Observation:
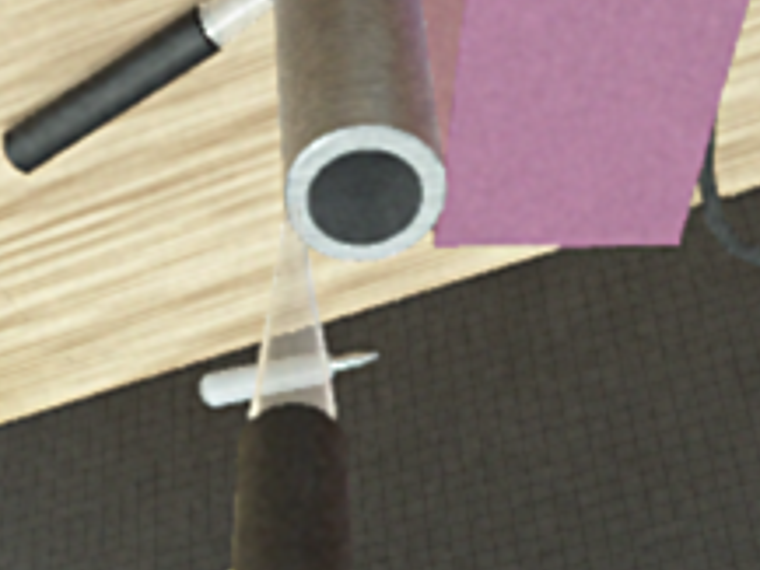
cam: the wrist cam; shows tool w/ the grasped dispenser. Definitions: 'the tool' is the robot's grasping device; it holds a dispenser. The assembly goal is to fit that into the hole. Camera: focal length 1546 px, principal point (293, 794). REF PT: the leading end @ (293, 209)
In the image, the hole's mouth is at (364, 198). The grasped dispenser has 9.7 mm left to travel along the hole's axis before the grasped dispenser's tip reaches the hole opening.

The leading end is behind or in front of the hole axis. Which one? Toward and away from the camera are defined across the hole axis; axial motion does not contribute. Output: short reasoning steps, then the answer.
Leading end at (293, 209), hole at (364, 198)
Gap along the axis ≈ 9.7 mm
Pushed straight in, it lands at (290, 158)
Its miss has a component of 47.7 px toward the viewer
Scale that way ≈ 6.41 px/mm
Offset = 47.7 / 6.41 = 7.4 mm
=> In front
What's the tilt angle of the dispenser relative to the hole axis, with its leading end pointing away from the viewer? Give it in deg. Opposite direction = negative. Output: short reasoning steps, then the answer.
If it were straight, the dispenser would be seen about 40° from end-on
It's seen about 24° from end-on
Its back end leans 40 - 24 = 16° toward the viewer, so its leading end points away from the viewer
=> 16
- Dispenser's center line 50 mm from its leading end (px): (293, 421)
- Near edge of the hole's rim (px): (362, 148)
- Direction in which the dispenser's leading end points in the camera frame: [0.00, -0.71, 0.71]
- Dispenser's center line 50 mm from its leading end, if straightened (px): (311, 519)
